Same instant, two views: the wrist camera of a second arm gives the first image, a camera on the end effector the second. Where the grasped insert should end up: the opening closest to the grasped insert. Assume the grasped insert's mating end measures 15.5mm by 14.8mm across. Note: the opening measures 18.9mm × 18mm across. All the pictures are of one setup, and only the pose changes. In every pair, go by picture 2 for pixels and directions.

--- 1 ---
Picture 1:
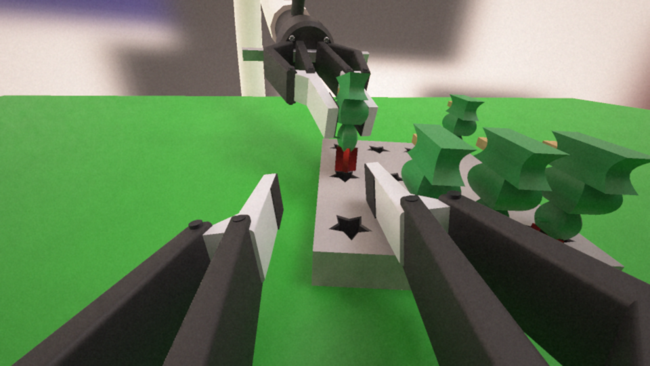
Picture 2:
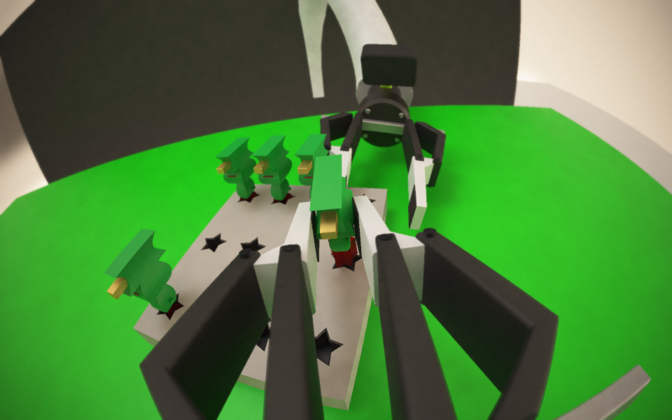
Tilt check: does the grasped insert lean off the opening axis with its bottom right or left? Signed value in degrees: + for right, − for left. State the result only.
3
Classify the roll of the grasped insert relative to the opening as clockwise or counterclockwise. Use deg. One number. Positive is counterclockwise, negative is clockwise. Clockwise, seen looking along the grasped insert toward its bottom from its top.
11
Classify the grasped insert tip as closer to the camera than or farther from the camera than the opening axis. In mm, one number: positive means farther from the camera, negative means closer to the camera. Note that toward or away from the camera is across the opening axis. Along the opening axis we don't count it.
-2.1
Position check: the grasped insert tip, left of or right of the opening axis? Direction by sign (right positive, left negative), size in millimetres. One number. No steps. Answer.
-0.6
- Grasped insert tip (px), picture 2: [345, 258]
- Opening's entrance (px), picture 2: [346, 259]

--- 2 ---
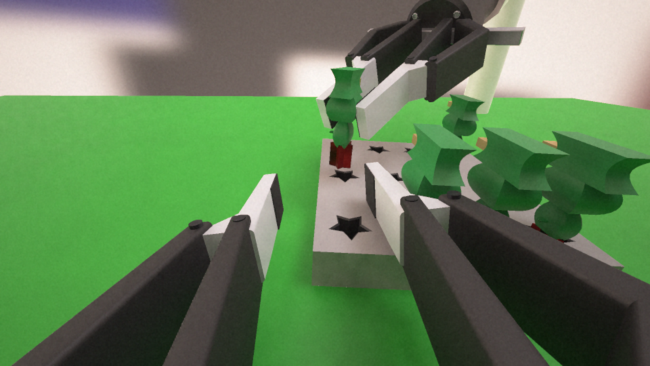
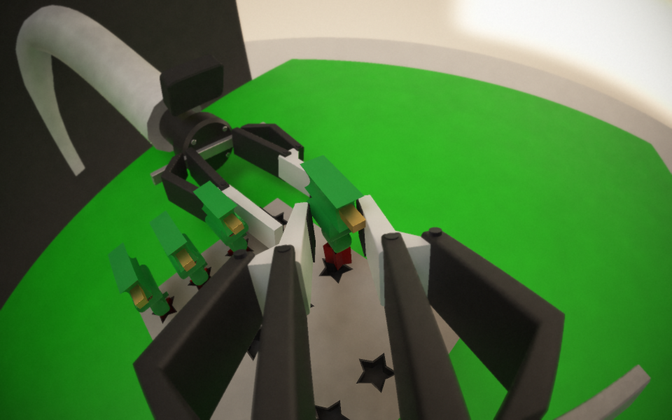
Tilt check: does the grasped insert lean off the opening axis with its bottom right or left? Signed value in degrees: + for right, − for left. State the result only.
0
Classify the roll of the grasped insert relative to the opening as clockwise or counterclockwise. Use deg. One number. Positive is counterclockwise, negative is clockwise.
-17
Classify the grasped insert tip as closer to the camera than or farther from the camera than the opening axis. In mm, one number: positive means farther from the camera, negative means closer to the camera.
1.0
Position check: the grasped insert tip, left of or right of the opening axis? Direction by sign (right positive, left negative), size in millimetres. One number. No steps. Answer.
3.2
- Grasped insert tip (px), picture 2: [339, 259]
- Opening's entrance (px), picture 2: [335, 268]

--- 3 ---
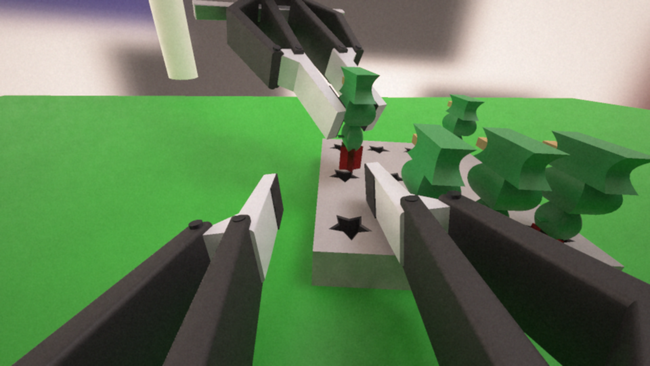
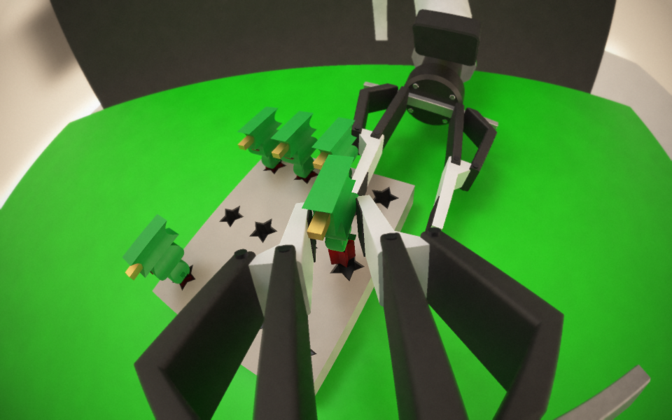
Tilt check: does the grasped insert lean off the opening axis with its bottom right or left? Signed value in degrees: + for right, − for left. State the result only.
-2
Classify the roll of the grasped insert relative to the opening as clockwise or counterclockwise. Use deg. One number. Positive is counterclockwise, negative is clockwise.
12
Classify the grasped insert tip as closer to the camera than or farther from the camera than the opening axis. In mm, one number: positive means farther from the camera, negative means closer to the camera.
2.1
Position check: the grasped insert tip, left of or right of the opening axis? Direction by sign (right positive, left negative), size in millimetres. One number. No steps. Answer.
-1.6
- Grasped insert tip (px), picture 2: [342, 257]
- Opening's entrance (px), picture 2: [346, 265]

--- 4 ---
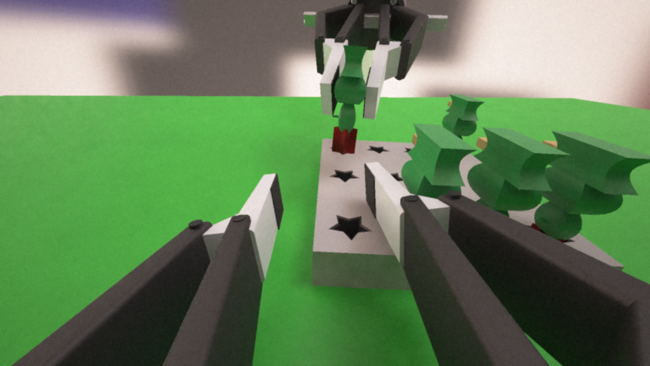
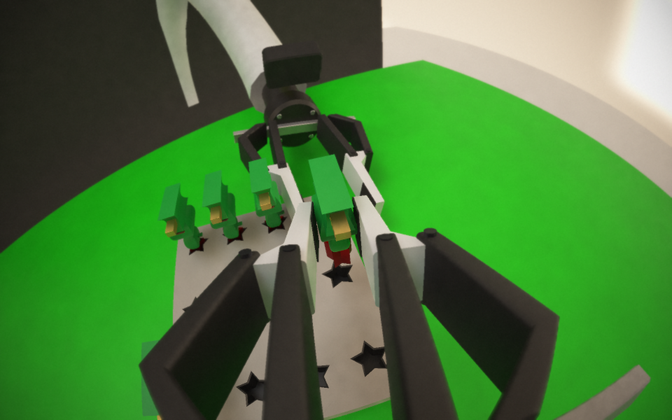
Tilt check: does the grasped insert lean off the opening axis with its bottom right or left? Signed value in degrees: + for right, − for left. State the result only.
1
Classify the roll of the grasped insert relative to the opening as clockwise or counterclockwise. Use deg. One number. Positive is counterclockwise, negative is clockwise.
-4
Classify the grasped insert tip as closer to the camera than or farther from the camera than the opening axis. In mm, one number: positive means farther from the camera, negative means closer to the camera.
0.3
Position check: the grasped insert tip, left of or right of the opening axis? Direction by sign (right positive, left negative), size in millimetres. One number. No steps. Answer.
2.2
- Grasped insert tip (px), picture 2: [340, 257]
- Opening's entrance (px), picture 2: [338, 273]

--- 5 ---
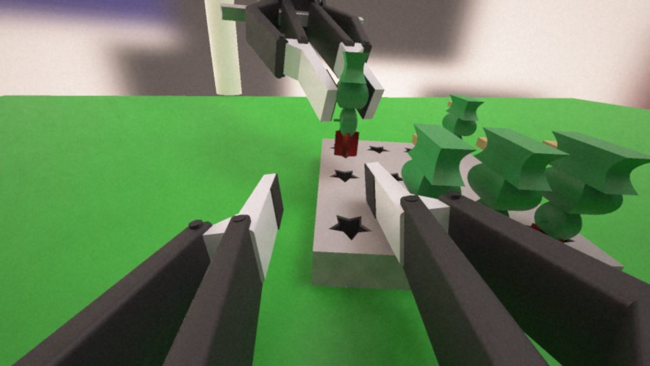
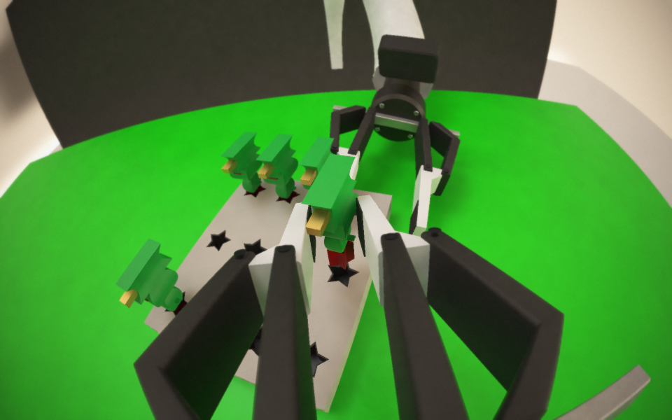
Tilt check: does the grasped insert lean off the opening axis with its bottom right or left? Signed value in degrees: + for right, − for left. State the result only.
0
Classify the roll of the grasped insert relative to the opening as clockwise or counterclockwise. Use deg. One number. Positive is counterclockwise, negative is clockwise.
0
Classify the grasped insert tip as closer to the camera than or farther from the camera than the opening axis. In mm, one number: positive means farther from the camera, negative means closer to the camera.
-0.5
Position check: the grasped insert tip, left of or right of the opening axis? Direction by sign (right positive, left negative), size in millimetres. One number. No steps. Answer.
0.6
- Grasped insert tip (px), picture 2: [341, 259]
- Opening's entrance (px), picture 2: [341, 272]

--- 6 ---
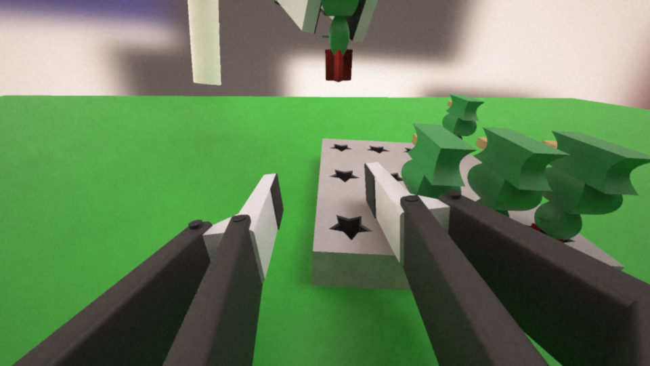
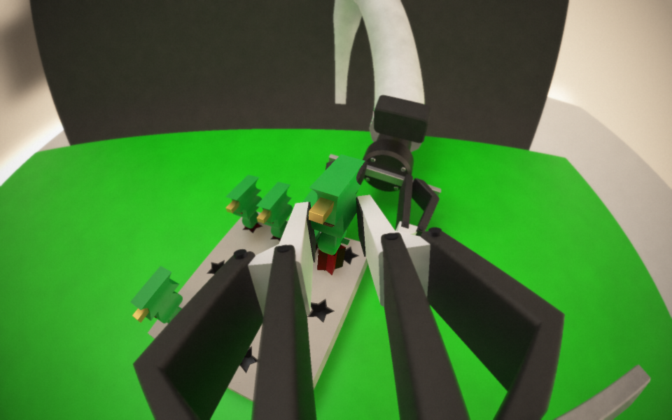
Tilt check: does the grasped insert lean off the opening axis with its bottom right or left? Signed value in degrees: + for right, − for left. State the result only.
-5
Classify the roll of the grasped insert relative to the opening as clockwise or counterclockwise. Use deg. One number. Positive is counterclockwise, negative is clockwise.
-1
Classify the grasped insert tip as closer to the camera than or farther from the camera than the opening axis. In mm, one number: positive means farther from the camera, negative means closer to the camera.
-4.6
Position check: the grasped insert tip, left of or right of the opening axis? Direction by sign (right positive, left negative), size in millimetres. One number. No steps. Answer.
7.4
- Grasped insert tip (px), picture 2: [328, 265]
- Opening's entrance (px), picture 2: [320, 310]
